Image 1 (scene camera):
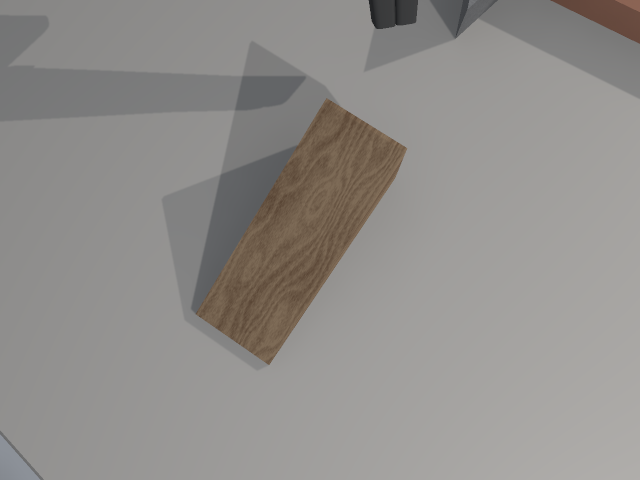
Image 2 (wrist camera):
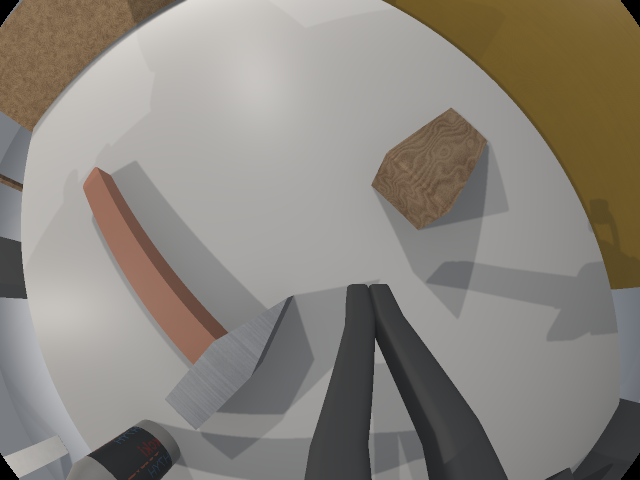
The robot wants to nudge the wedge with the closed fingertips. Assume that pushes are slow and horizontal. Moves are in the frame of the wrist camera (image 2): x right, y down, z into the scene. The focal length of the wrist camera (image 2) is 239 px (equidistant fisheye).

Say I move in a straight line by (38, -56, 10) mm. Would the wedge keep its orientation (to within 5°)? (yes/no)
yes

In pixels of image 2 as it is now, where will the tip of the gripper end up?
(429, 185)

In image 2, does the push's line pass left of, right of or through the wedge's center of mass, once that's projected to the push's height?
Through it

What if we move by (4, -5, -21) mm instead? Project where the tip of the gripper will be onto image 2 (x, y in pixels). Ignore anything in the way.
(387, 294)

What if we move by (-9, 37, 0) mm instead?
(346, 363)

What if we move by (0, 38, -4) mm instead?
(364, 368)

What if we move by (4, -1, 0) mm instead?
(376, 292)

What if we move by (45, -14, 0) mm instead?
(451, 262)
